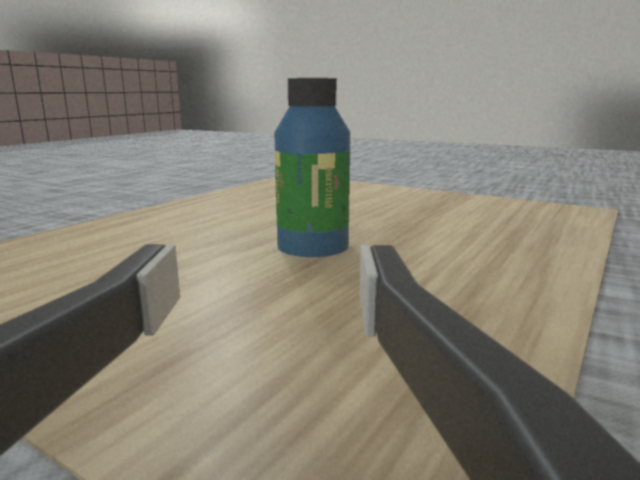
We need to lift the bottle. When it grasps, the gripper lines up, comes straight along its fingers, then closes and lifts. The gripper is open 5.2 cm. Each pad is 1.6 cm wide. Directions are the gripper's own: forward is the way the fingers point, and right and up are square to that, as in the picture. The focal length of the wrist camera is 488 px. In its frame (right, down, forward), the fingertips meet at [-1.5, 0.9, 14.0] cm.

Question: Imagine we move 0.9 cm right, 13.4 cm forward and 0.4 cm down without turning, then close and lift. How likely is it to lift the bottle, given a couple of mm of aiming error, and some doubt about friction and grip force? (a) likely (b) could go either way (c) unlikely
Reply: c

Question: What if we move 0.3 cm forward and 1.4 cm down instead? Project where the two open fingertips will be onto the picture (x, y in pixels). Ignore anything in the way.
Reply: [185, 309] and [358, 310]

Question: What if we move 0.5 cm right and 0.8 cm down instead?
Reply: [198, 297] and [377, 298]

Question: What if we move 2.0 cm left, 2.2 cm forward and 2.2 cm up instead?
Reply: [129, 182] and [293, 182]
